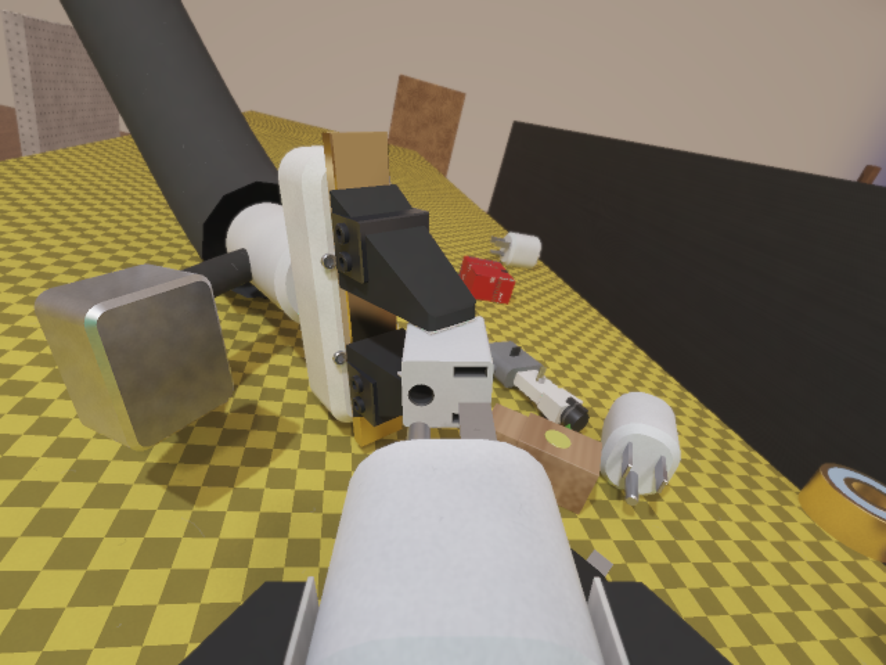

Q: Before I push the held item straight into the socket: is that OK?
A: Yes. It's lined up and straight, so slide it straight in.
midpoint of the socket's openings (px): [446, 395]
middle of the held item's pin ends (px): [447, 429]
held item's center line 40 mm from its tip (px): [453, 634]
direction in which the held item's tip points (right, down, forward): [-0.01, -0.45, 0.90]
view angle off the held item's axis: 39 degrees
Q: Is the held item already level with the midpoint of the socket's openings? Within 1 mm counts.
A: no
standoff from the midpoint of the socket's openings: 12.3 mm
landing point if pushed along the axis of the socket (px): [446, 395]
